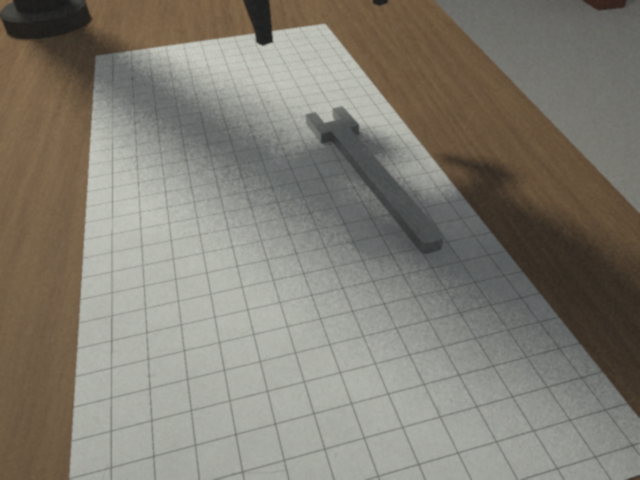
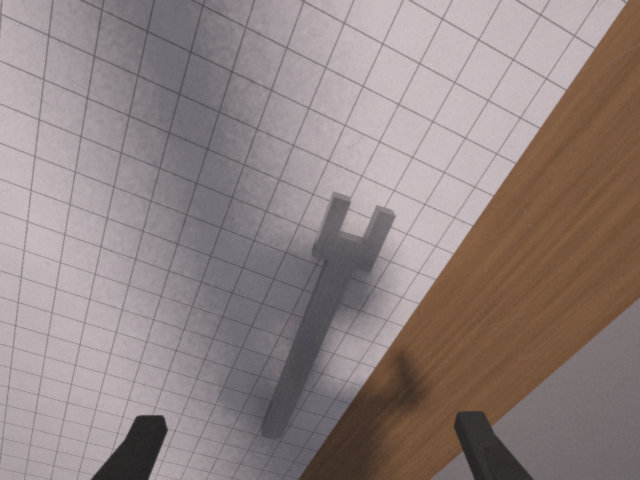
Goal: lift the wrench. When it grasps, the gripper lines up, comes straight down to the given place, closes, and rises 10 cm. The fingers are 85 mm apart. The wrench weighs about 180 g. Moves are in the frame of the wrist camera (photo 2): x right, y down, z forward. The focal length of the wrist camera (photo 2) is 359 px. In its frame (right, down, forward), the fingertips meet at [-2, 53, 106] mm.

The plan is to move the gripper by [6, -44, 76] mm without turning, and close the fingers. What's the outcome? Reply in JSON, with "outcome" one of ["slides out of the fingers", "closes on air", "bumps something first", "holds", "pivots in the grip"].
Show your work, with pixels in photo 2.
Open fingertips: [242, 257] and [409, 257]
Their height above the table: 4 mm
Way in: clear.
The fingers overlap it by 4 mm from their tips.
Width at the pads: 30 mm
Once gripped, the pads press on it about 15° from head-on.
Weight: about 180 g
Center of mass: [314, 326], 47 mm horizontally from the middle of where it's gripped
The pads can hold that.
Answer: {"outcome": "holds"}

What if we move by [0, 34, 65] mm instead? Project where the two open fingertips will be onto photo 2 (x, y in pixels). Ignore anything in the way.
[225, 423] and [403, 421]

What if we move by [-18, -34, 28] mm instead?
[151, 292] and [378, 291]

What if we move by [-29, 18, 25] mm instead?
[116, 436] and [350, 433]

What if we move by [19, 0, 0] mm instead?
[232, 422] and [518, 418]

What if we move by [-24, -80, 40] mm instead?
[149, 174] and [358, 175]

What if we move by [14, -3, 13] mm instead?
[225, 392] and [482, 389]

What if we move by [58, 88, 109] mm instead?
[342, 477] and [483, 474]
